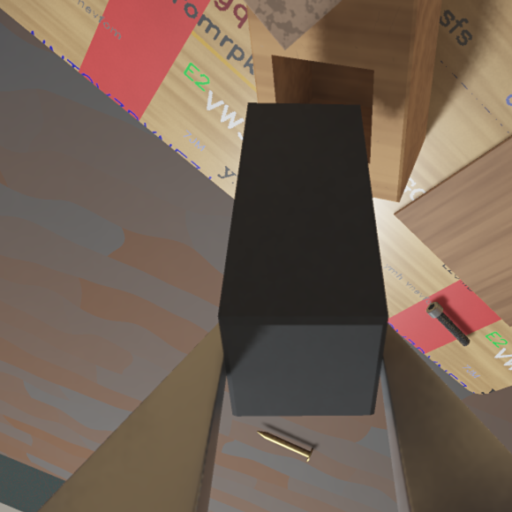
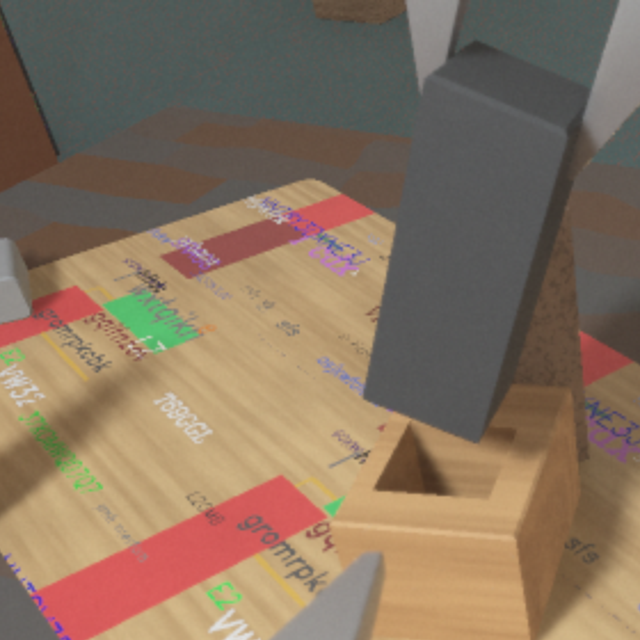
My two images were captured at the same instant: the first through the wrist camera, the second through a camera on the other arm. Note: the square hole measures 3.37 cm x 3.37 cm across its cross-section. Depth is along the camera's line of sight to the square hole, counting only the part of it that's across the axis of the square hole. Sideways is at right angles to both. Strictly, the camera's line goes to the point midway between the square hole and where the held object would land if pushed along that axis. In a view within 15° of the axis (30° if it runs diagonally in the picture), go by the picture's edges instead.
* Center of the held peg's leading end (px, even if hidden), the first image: (304, 151)
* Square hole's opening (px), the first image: (323, 111)
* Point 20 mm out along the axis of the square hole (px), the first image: (302, 144)
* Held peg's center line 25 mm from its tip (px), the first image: (304, 198)
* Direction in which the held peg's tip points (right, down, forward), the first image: [-0.04, -0.72, 0.69]
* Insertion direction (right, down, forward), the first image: [0.31, -0.72, 0.61]
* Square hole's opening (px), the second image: (447, 458)
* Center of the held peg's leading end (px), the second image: (439, 394)
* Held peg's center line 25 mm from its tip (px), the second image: (459, 317)
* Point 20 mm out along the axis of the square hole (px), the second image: (436, 400)
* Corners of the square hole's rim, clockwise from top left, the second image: (409, 420), (517, 428), (488, 499), (372, 490)
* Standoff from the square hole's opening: 22.5 mm
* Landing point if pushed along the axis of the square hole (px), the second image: (452, 459)
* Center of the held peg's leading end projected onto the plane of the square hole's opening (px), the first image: (327, 113)

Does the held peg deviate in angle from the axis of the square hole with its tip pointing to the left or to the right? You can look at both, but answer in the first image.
Left

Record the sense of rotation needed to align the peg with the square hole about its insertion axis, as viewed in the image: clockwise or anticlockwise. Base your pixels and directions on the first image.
anticlockwise

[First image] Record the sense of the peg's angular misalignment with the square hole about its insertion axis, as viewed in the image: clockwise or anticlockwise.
clockwise

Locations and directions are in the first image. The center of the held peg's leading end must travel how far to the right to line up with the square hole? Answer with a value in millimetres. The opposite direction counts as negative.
-1.6

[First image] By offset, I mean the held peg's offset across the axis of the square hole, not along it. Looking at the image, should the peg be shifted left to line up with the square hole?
Yes

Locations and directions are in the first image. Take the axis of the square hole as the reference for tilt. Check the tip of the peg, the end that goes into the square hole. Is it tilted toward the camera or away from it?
Away from it
